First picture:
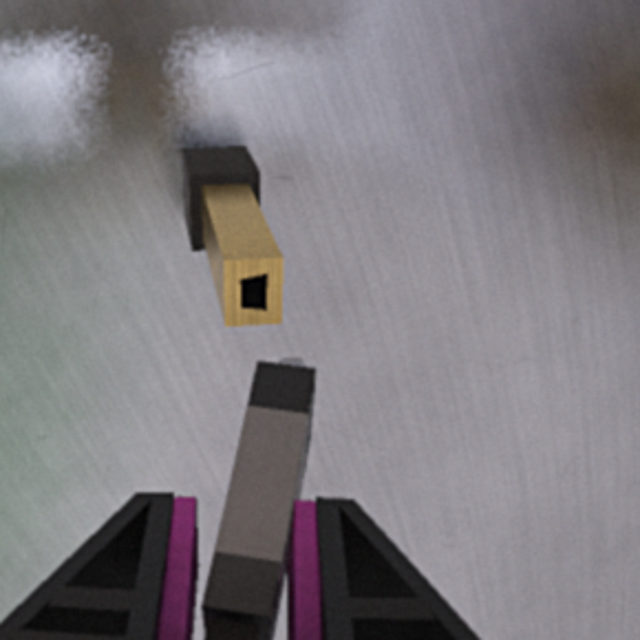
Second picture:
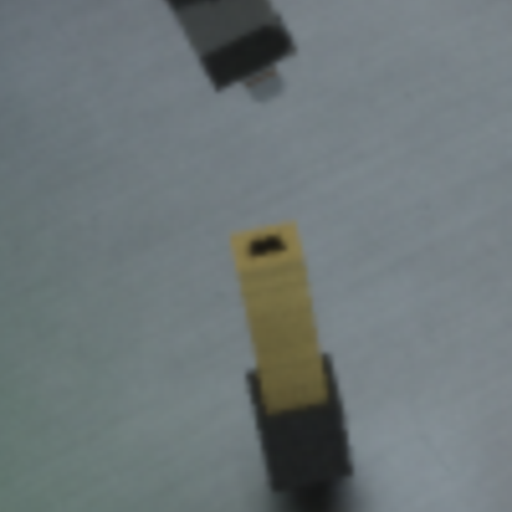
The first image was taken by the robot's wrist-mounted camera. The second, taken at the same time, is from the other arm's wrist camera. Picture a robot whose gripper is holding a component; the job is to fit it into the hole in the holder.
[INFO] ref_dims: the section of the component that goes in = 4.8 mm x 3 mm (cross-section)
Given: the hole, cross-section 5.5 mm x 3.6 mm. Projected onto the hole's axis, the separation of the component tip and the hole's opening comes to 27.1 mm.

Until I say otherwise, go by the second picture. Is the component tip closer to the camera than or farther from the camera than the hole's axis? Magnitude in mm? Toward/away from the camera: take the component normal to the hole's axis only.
Farther, 0.3 mm
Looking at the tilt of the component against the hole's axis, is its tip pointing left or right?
Right
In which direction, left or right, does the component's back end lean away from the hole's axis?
Left
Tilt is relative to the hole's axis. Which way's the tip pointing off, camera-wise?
Toward the camera.
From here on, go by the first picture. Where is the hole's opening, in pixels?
[253, 292]
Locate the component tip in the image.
[292, 366]
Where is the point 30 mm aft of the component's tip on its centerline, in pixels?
[237, 636]
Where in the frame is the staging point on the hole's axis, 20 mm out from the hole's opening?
[279, 368]
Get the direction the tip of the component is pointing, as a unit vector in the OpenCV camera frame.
[0.21, -0.78, 0.58]
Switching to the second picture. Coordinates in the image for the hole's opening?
[266, 245]
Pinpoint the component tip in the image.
[272, 97]
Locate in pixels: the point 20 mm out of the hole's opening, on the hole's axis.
[247, 143]
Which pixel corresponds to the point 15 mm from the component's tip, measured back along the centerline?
[221, 4]
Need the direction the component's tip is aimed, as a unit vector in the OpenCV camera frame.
[0.42, 0.67, 0.61]
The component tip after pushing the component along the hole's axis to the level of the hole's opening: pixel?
[296, 238]
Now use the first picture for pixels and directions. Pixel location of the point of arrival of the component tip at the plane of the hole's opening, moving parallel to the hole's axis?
[253, 262]
